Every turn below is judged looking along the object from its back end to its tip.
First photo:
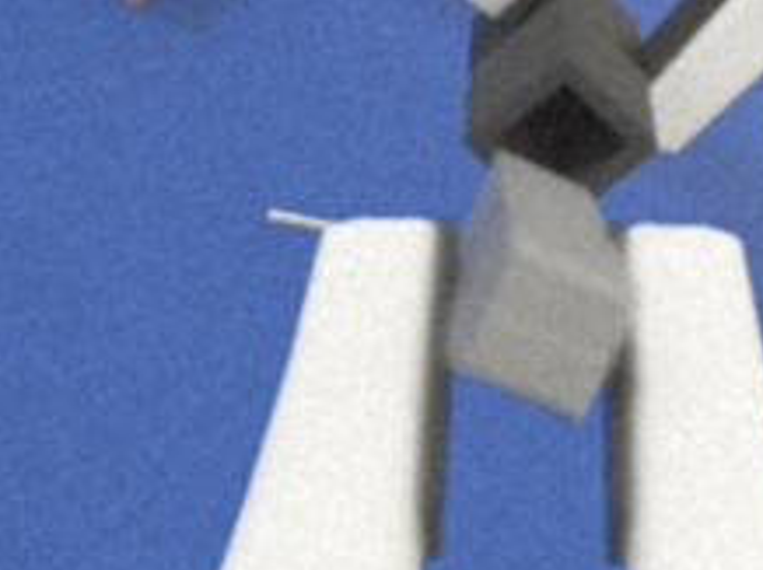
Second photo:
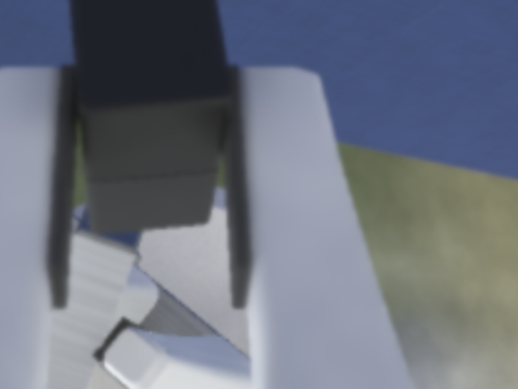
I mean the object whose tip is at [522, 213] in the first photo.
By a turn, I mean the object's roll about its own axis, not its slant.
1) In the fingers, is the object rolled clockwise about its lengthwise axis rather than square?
Yes
